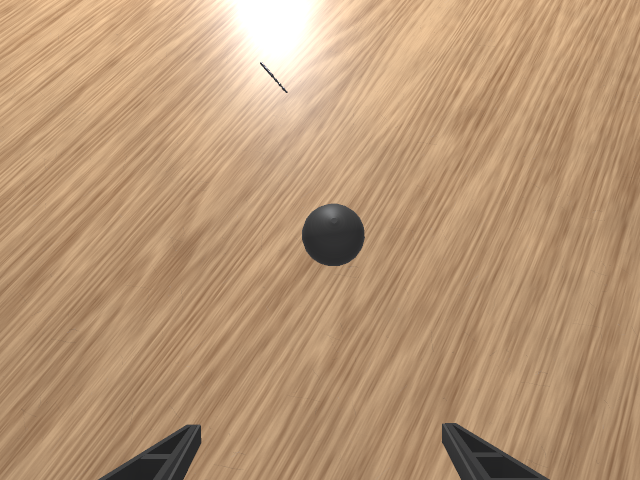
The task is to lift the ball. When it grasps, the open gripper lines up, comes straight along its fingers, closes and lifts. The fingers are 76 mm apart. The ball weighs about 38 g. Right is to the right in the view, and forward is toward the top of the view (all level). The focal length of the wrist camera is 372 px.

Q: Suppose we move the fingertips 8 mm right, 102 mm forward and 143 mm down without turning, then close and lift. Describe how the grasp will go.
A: The fingers miss it, and close on air.

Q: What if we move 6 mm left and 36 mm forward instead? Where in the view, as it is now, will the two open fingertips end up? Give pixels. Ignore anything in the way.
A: [198, 319] and [412, 318]

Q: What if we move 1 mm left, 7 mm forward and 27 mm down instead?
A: [222, 407] and [416, 406]

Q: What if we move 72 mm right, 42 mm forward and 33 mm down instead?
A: [397, 322] and [568, 321]
